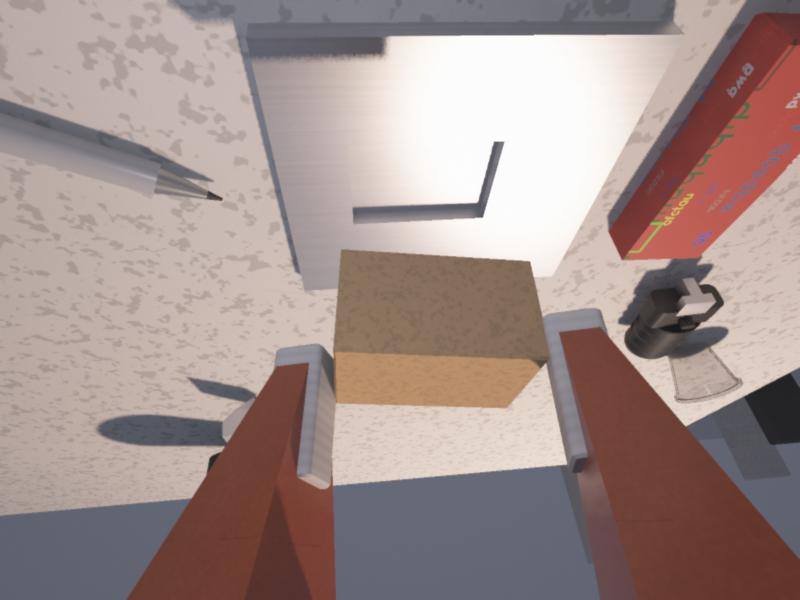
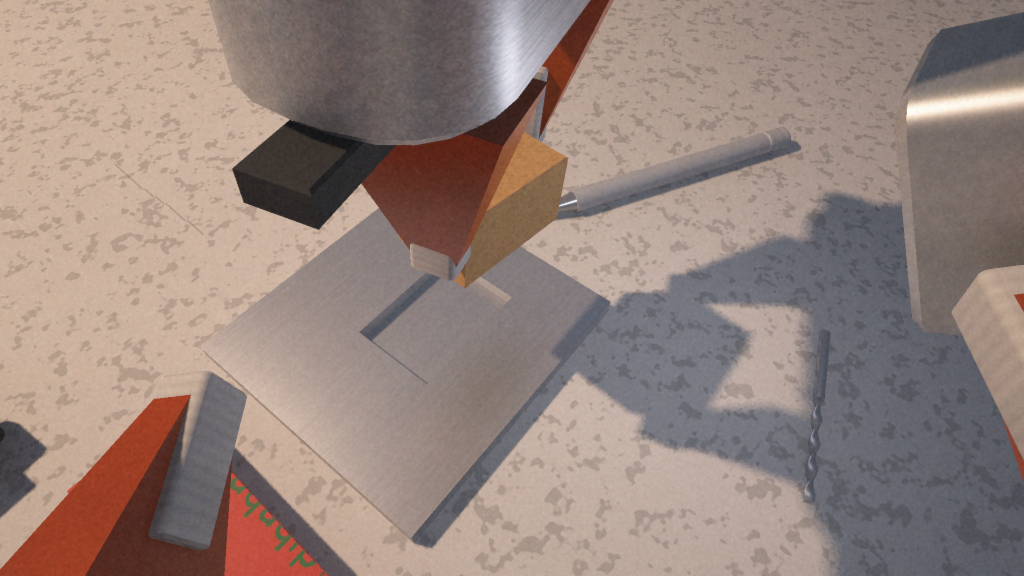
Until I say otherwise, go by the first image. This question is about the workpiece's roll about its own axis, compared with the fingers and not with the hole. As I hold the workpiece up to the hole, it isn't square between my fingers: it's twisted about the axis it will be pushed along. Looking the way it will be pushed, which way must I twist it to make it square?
Counterclockwise
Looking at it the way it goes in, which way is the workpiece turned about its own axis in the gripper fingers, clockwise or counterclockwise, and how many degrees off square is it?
20° clockwise
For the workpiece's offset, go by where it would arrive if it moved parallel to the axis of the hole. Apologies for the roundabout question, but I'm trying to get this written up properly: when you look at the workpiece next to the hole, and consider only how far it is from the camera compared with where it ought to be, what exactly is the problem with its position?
It's too close to the camera
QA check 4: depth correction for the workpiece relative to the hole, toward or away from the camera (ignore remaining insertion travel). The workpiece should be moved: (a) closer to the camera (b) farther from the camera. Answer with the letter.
b
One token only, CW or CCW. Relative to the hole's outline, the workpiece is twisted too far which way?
CW
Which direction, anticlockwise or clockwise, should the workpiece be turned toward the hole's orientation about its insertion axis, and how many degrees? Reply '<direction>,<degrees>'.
anticlockwise,4
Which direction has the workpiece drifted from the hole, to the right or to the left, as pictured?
It has drifted to the left.
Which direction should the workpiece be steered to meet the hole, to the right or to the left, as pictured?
It should be steered to the right.
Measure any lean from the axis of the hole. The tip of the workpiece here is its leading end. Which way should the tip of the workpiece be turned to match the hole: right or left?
Left
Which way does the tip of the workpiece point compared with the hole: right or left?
Right
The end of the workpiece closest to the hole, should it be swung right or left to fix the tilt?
It should be swung left.
